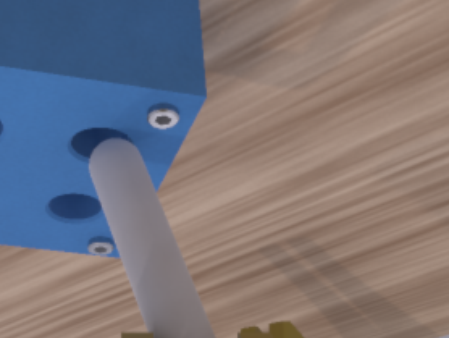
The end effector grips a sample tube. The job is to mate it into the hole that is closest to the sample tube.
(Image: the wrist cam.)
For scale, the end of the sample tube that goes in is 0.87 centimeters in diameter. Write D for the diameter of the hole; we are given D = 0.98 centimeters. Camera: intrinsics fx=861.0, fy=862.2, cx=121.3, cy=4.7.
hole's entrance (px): (100, 146)
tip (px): (107, 143)
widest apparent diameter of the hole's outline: 59 px
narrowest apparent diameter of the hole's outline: 33 px

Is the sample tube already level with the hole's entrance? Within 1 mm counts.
yes
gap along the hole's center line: 0.000 m
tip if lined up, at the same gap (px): (100, 148)
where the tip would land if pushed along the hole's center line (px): (107, 140)
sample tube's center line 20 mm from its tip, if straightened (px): (105, 257)

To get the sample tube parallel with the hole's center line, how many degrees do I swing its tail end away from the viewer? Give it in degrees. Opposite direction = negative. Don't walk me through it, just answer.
-5

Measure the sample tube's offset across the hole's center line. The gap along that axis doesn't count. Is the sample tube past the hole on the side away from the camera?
No

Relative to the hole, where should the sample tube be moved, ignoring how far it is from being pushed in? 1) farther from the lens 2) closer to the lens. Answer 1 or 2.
1

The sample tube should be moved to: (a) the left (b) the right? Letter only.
a

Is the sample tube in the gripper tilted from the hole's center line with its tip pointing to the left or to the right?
left

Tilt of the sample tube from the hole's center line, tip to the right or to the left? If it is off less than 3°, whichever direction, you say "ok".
left
